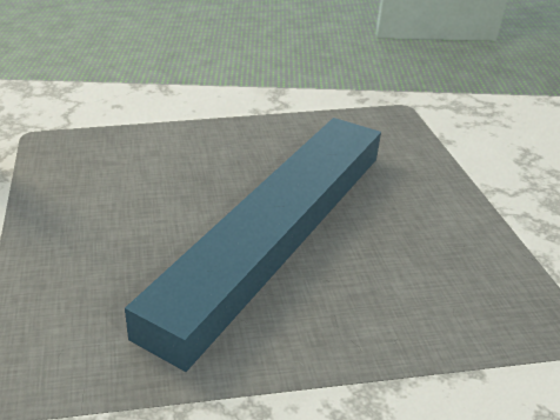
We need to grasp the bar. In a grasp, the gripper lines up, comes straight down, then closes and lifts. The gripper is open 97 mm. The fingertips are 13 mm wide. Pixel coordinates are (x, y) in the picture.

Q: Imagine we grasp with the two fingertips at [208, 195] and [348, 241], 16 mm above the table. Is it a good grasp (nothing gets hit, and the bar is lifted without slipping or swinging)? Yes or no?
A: Yes
